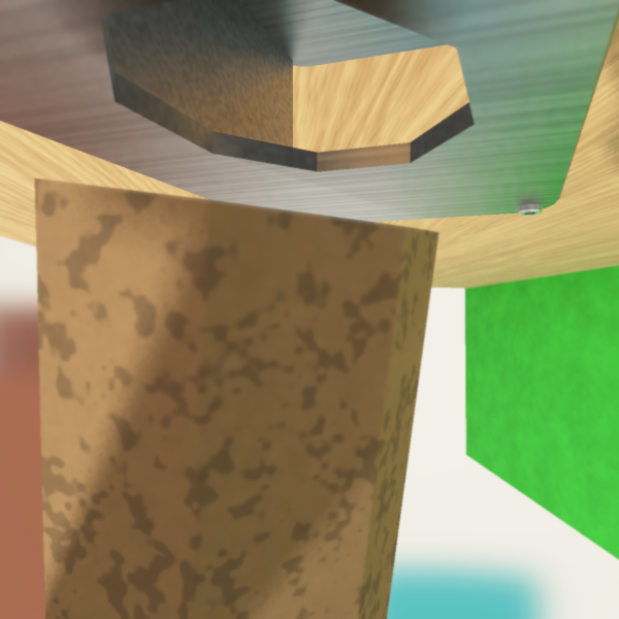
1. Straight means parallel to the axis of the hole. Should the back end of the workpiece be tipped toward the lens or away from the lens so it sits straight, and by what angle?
Toward the lens, 13°
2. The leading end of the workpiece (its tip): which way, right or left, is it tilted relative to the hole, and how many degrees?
Right, 4°
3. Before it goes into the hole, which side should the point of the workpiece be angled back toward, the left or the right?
It should be angled back toward the left.
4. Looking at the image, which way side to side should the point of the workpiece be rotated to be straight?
Left
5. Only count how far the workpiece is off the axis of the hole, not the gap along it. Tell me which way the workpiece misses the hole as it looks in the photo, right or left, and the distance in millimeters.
Left, 4.1 millimeters
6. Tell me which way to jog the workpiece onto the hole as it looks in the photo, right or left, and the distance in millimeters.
Right, 4.1 millimeters
